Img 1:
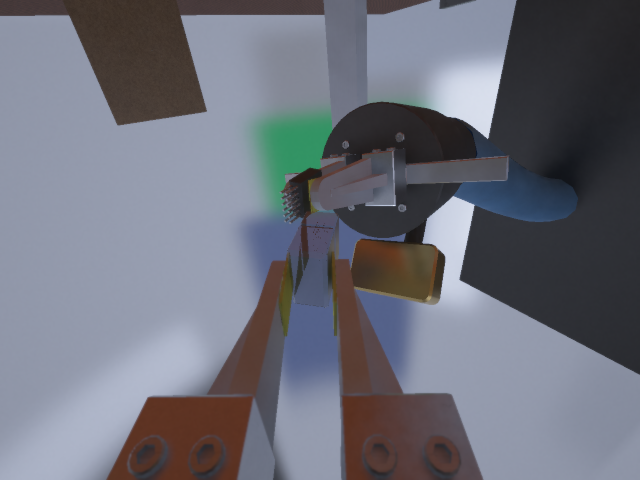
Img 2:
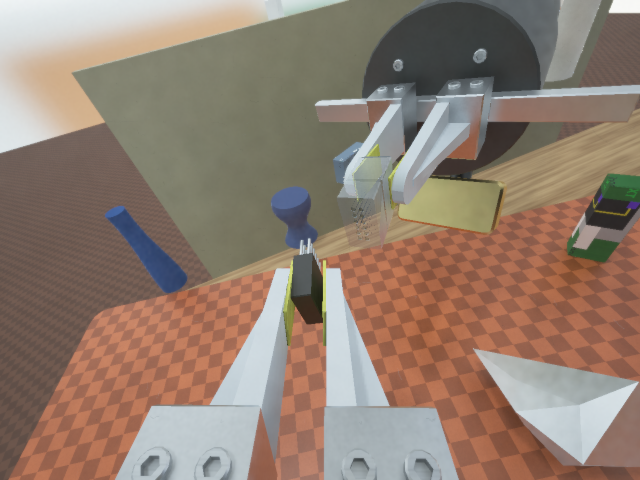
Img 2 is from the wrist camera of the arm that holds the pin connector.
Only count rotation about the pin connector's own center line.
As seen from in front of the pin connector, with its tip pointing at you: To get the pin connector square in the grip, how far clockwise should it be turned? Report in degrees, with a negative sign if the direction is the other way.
-14
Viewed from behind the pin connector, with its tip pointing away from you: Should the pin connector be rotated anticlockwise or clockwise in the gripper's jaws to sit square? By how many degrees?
clockwise, 14 degrees
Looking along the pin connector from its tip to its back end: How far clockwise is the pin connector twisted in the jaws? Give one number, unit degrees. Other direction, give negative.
14
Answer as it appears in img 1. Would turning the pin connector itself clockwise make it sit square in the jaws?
no
